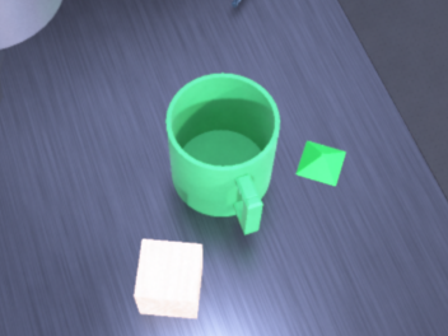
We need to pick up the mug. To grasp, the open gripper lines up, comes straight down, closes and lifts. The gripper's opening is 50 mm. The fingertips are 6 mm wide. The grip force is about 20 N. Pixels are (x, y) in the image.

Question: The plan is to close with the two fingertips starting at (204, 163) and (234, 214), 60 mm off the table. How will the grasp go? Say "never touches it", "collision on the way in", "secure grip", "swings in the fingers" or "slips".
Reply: secure grip
